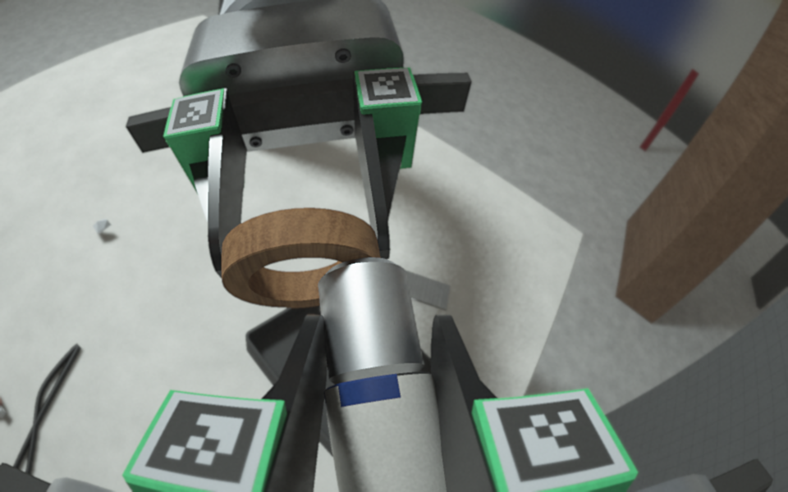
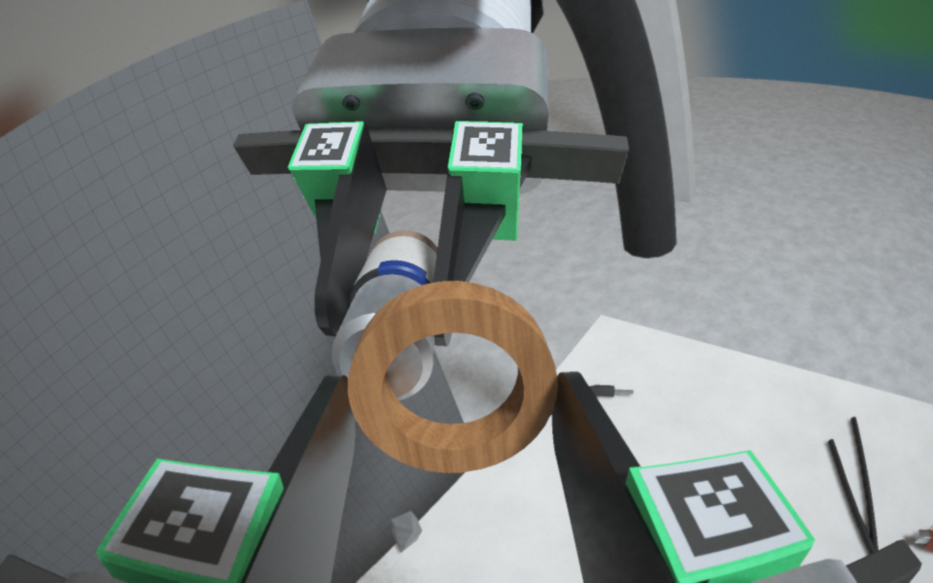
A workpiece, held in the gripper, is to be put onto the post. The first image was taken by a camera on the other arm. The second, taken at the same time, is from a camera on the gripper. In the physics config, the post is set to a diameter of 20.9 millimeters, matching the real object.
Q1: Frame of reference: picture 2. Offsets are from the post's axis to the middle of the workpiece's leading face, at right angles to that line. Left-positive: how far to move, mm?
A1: 14.4 mm
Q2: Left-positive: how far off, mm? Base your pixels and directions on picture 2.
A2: -14.4 mm
